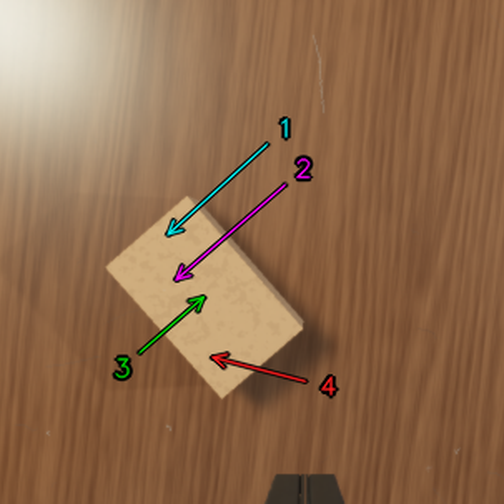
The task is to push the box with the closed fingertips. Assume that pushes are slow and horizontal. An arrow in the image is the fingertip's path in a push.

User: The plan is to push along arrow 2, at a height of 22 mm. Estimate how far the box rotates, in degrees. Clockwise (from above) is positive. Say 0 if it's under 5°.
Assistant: -37
